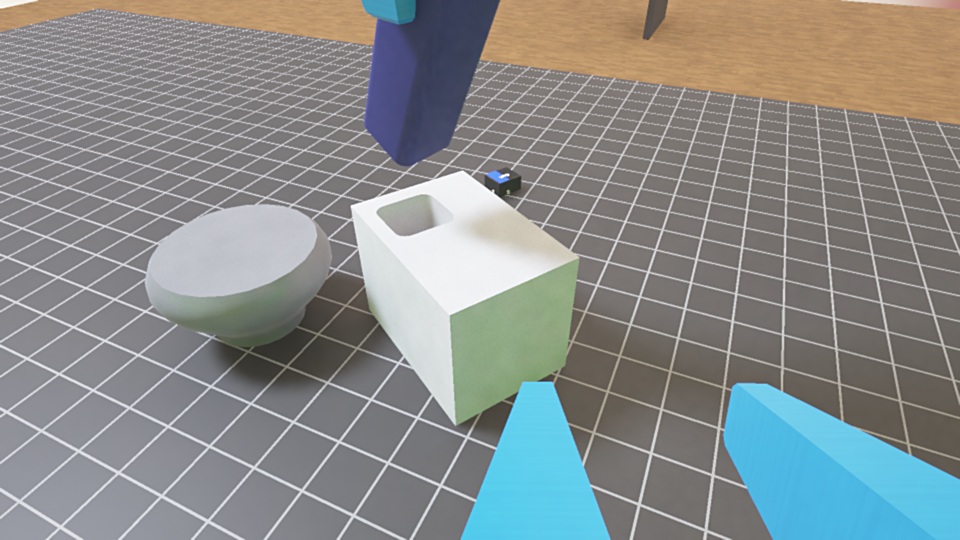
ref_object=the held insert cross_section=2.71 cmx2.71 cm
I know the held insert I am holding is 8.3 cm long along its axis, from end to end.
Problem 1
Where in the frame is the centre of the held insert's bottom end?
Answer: x=408, y=131
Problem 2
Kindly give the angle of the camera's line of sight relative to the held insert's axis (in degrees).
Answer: 41°
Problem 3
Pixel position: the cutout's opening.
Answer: x=414, y=214
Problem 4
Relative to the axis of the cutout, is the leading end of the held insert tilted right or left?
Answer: Left
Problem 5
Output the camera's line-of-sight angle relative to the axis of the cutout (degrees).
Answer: 58°
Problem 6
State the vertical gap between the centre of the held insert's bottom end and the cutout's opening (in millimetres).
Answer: 36.5 mm
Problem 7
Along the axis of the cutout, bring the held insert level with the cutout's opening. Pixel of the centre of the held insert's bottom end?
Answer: x=415, y=211
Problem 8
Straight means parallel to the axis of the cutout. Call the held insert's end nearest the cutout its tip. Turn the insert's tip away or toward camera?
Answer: toward
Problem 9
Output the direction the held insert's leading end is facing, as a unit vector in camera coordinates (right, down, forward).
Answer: [-0.27, 0.43, 0.86]
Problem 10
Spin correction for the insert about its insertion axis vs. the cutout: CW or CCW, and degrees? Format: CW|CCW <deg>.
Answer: CW 12
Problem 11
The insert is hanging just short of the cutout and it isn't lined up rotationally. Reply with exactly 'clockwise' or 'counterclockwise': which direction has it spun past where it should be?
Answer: counterclockwise
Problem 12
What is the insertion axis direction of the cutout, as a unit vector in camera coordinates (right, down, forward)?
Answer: [0.01, 0.79, 0.62]
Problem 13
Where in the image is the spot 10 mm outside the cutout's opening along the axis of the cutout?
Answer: x=412, y=193
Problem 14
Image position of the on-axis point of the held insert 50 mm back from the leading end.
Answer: x=433, y=24
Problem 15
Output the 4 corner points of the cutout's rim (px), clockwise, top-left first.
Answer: x=371, y=209, x=427, y=191, x=459, y=218, x=400, y=239
